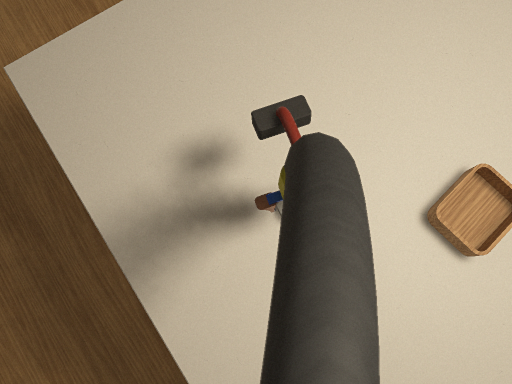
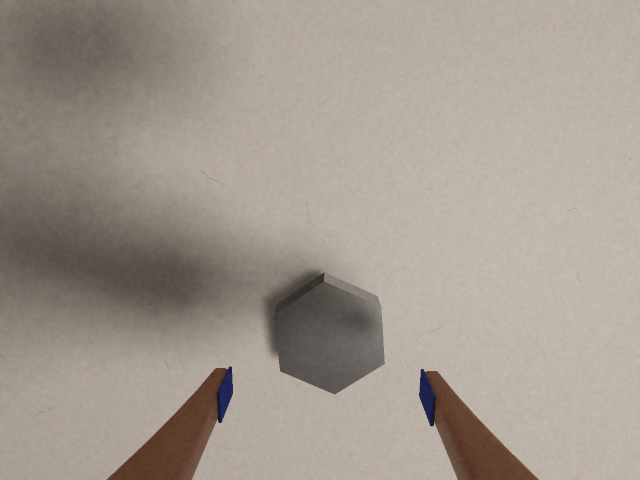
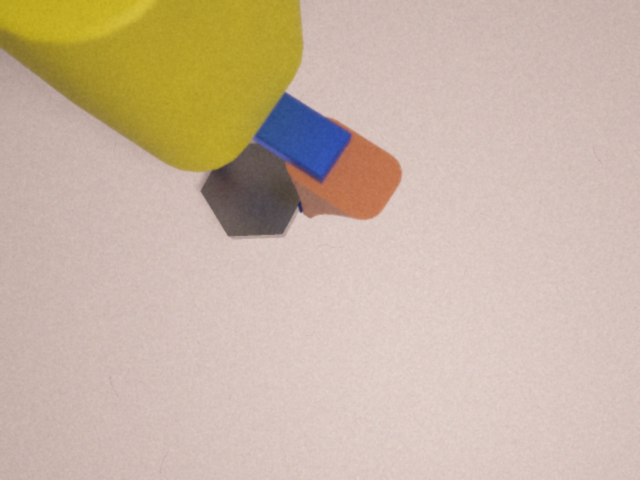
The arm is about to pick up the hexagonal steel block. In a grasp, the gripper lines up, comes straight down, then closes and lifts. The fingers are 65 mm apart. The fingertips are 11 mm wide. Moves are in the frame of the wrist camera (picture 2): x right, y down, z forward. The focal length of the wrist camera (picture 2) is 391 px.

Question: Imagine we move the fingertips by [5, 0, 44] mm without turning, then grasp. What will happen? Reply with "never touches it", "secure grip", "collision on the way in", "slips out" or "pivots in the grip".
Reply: secure grip

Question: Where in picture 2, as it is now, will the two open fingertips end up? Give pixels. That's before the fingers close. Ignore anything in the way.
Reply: [264, 345] and [405, 347]

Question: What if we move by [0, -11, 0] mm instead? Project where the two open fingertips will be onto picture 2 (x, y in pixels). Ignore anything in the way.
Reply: [232, 349] and [419, 352]

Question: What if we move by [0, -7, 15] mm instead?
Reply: [241, 348] and [409, 351]

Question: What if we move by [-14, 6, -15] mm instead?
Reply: [175, 417] and [385, 420]

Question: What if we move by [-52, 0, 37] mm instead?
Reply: [135, 349] and [281, 351]

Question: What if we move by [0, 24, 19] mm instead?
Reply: [242, 423] and [406, 426]

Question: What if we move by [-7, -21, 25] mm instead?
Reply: [228, 308] and [386, 309]
